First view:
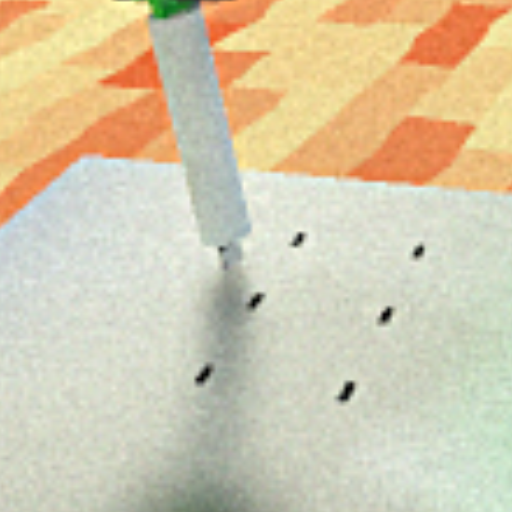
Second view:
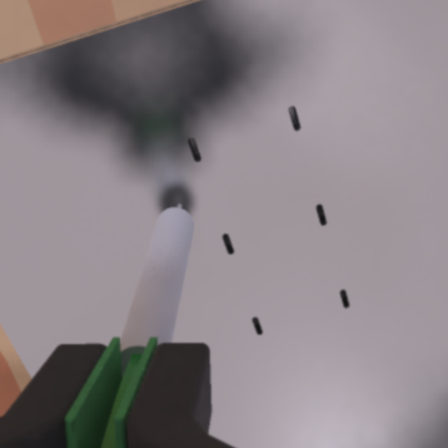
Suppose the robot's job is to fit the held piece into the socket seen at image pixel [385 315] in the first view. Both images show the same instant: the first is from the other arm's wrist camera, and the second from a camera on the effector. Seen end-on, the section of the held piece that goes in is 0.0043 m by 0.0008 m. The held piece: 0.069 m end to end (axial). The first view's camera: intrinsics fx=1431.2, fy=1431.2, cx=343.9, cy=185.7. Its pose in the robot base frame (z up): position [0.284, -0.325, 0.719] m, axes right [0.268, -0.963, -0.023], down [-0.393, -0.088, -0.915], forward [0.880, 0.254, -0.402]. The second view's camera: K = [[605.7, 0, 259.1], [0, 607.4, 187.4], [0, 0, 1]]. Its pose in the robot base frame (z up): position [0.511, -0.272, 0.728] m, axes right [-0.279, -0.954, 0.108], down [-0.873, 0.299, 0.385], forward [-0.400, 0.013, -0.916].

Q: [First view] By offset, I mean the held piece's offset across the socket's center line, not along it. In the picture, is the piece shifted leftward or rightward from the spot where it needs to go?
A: It's shifted leftward.
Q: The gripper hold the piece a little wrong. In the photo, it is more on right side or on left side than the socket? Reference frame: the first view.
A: Left side
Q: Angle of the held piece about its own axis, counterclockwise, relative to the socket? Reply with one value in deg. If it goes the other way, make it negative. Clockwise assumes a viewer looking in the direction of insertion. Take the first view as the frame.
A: -26
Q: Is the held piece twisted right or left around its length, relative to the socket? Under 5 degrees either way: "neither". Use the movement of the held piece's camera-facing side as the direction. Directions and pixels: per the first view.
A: left
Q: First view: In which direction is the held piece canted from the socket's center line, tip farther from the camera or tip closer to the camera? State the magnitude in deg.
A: farther, 1 degree
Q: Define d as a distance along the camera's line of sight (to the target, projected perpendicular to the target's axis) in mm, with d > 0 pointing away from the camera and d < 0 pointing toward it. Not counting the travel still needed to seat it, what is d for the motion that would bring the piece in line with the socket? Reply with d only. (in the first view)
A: -17.3
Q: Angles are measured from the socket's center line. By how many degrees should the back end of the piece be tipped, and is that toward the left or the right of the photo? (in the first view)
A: 9°, toward the right.
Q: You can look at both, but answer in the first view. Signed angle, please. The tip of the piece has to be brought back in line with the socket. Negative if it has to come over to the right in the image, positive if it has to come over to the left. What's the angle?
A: 9°
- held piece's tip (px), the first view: [233, 263]
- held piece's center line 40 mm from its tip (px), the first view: [174, 13]
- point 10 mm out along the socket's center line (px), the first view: [385, 252]
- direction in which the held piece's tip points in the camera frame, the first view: [0.17, 0.89, 0.41]
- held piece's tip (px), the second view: [178, 213]
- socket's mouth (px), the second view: [321, 215]
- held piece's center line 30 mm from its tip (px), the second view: [152, 317]
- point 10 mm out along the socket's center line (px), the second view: [332, 238]
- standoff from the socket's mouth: 0.4 mm
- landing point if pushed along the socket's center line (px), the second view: [178, 212]
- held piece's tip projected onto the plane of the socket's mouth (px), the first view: [233, 266]
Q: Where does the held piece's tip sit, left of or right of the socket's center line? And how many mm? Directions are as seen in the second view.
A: left, 26.9 mm
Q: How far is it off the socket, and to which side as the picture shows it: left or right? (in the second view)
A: 26.9 mm to the left
